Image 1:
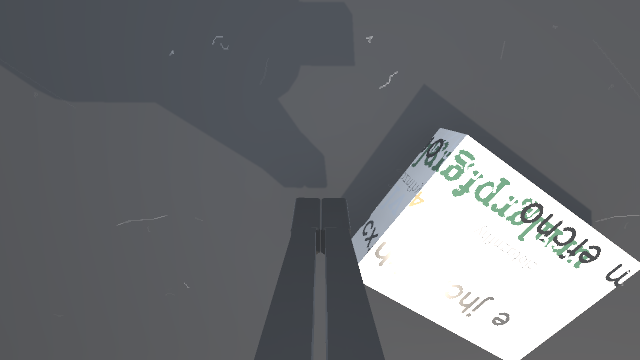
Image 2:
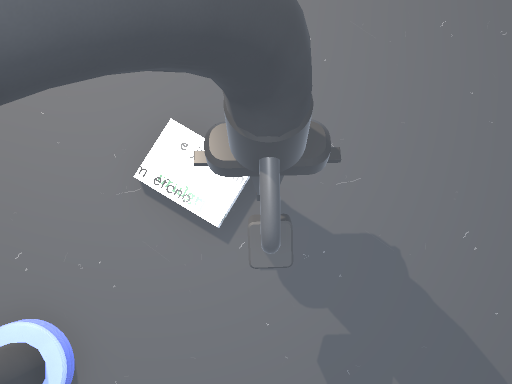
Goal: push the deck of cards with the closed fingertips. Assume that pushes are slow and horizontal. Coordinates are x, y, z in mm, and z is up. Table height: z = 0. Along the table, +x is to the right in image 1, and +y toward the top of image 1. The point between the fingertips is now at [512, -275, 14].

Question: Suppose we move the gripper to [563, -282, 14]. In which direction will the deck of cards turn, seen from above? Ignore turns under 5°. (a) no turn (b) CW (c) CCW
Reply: b

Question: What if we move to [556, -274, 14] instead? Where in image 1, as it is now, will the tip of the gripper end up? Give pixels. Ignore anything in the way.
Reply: [432, 208]

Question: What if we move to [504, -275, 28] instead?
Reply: [294, 228]

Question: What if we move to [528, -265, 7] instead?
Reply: [359, 179]

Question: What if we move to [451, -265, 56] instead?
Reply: [31, 254]

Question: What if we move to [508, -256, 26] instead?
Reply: [306, 171]

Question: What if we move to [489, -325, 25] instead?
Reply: [264, 330]
